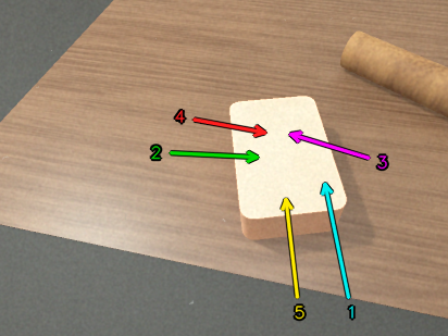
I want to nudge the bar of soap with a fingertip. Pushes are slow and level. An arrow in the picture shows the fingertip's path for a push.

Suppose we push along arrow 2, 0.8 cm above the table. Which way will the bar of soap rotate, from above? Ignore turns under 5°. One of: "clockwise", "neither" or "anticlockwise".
clockwise
